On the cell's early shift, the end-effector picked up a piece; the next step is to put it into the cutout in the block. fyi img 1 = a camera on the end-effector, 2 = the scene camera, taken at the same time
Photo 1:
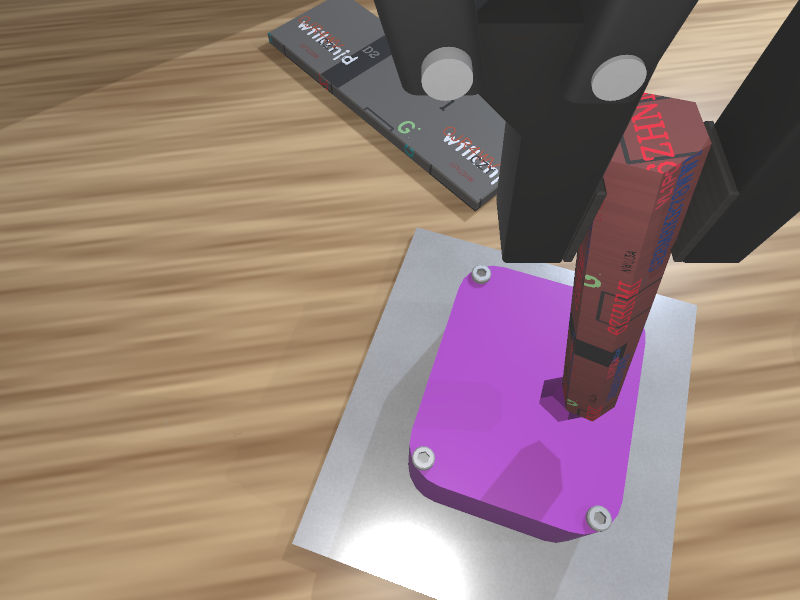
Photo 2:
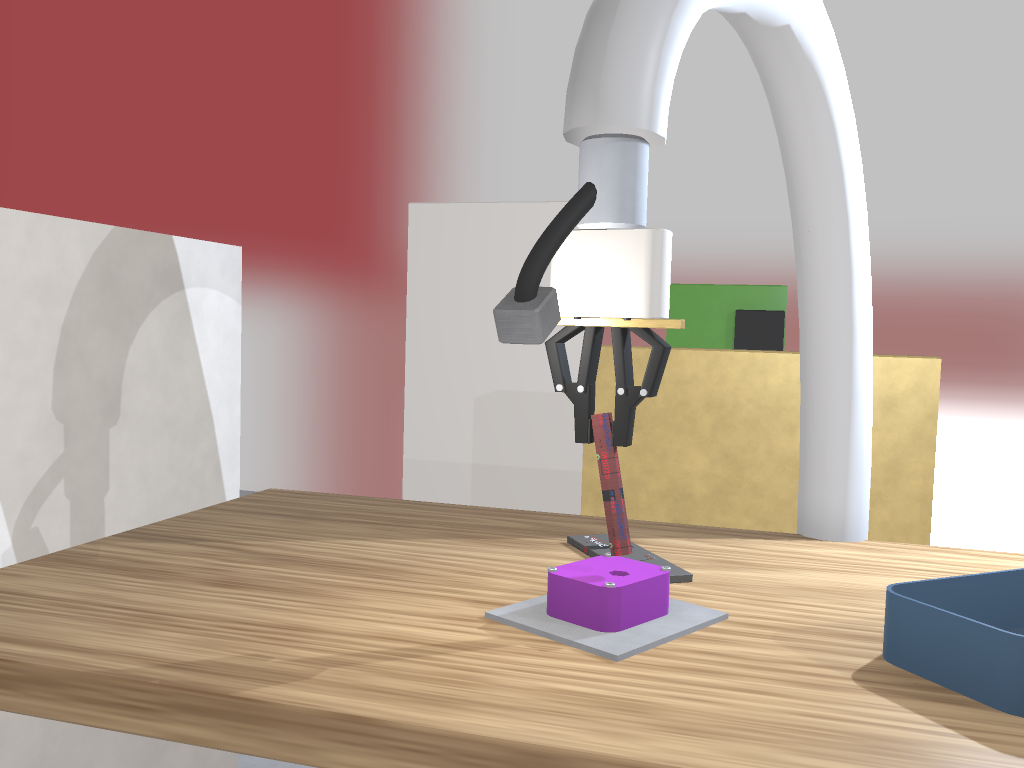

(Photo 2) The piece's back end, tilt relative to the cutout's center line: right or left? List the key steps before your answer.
Leading end at (621, 554)
50 mm back along its center line: (610, 478)
If it were straight, that would be at (624, 478)
The difference has a component of 14.0 px left
At about 1.54 px/mm, that's 14.0 / 1.54 = 9.1 mm
Its back end leans asin(9.1 / 50) = 10° that way, so its leading end points right
Final answer: left
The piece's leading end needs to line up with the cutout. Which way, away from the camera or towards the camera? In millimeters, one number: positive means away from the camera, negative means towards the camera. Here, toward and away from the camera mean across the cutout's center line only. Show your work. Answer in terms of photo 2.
Photo 2: leading end at (621, 554), cutout at (619, 573)
Photo 1: leading end at (587, 395), cutout at (563, 398)
Let g be the gap along the axis, d the offset away from photo 2's camera, and s the offset to the right in photo 2
s ≈ 1.2 mm
In photo 2 it looks 12.3 mm out along the axis: 0.97 g + 0.25 d = 12.3
In photo 1 it looks 4.3 mm across the axis (right is positive): -0.88 d + 0.48 s = 4.3
Solving: g = 13.8 mm, d = -4.2 mm
Final answer: 4.2
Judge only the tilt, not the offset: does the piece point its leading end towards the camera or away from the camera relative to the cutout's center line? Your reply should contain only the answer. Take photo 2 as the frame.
towards
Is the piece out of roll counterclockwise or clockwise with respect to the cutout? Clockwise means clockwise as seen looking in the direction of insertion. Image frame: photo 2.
counterclockwise
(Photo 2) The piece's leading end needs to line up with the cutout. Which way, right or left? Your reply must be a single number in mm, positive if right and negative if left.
-1.2
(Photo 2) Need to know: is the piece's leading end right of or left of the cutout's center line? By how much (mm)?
right, 1.2 mm
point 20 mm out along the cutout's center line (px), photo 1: (583, 374)
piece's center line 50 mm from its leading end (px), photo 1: (609, 303)
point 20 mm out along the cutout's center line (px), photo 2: (620, 543)
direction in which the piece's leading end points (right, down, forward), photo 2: [0.14, 0.99, -0.06]
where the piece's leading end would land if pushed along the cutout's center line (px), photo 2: (620, 575)
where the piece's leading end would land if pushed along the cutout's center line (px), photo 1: (573, 410)
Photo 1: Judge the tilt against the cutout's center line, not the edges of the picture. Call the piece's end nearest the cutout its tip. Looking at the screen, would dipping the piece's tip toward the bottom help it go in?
No
